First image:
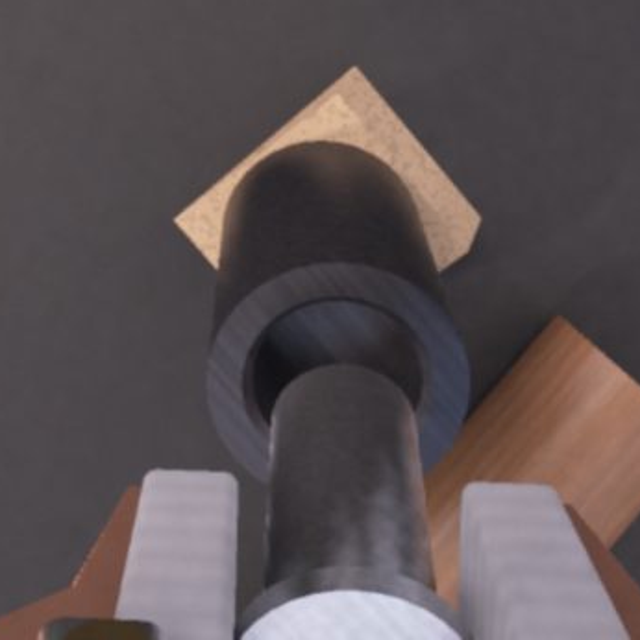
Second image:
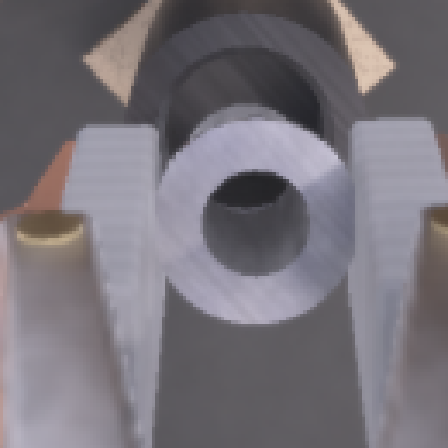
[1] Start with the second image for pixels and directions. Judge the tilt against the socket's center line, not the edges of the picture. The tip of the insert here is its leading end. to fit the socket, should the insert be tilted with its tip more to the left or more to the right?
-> right
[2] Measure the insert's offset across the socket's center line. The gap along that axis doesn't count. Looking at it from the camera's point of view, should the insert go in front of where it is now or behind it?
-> front
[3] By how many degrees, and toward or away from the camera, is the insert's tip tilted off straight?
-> 7 degrees, away from the camera.
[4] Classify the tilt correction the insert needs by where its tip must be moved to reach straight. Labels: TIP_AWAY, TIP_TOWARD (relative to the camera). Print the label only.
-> TIP_TOWARD
